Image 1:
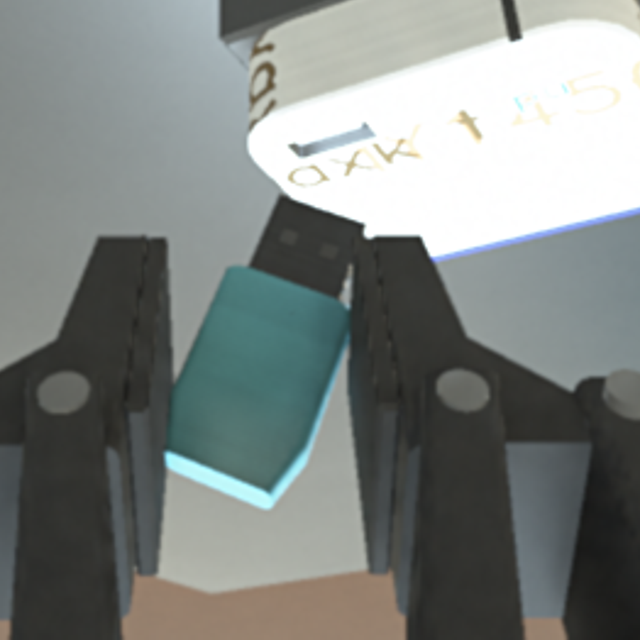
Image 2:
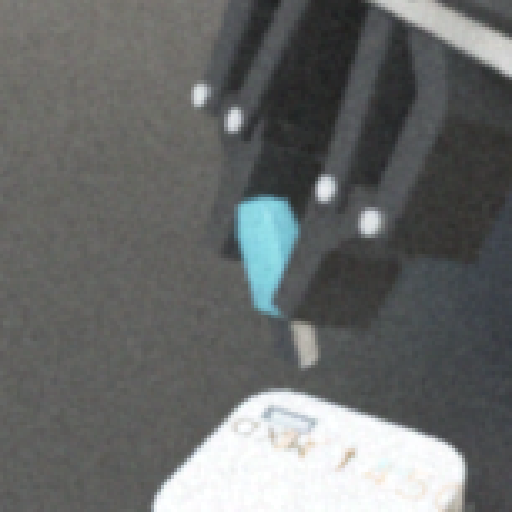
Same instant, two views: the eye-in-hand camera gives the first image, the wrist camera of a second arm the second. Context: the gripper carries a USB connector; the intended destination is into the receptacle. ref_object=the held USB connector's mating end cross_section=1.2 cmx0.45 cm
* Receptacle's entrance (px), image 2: (288, 419)
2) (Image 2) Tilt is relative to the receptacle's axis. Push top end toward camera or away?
toward
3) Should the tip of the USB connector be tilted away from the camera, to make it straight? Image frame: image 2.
Yes
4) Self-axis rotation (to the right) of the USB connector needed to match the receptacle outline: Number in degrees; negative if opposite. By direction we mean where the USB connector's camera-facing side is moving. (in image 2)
29
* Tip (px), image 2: (297, 359)
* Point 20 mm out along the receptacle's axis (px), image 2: (286, 347)
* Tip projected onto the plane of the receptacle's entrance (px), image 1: (318, 124)
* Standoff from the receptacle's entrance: 1.40 cm
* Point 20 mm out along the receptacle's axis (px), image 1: (339, 272)
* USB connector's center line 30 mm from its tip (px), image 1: (234, 435)
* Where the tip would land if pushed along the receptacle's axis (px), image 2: (299, 408)
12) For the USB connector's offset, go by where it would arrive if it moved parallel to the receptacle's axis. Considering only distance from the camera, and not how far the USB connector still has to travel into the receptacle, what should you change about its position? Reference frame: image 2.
Move it closer to the camera
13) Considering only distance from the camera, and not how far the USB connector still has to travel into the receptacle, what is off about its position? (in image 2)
It is too far from the camera
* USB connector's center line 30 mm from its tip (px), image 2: (268, 227)
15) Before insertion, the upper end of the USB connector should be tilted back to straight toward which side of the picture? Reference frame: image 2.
Right
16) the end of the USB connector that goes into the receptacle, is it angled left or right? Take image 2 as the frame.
right
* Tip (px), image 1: (323, 215)
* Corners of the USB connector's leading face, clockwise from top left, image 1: (279, 191), (369, 221), (366, 239), (279, 208)
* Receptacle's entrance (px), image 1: (331, 140)
